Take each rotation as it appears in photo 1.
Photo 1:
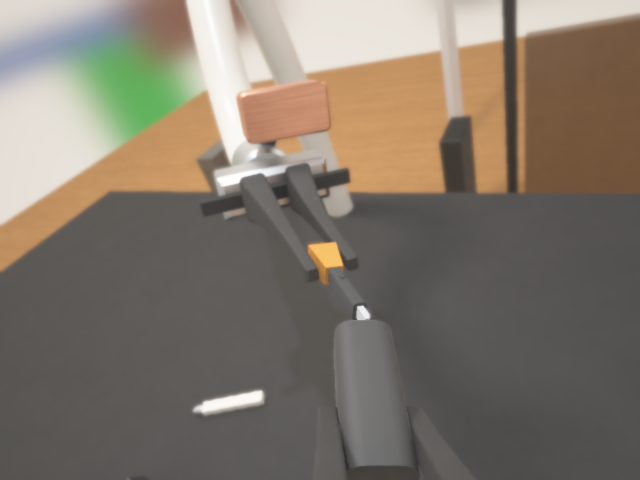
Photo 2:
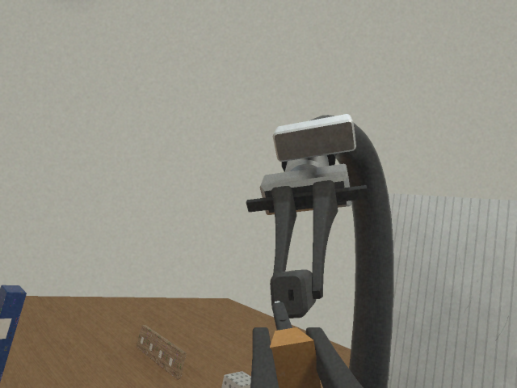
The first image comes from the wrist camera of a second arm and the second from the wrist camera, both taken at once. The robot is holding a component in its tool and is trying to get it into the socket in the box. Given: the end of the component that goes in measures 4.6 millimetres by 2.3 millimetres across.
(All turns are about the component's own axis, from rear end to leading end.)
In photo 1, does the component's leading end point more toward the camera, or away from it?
Toward
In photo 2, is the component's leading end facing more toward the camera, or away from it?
Away
